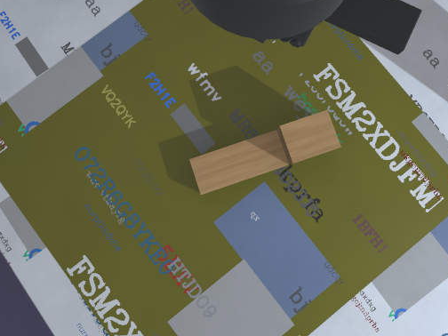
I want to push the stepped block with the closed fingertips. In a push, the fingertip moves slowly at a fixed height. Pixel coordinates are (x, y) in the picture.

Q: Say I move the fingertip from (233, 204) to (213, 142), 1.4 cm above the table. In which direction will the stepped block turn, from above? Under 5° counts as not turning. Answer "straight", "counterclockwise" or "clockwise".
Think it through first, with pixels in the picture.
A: In the picture, it goes mostly up.
The center of mass is at (277, 149).
The push's line passes left of the center of mass.
Pushing up, left of the center of mass, turns it clockwise.
Answer: clockwise
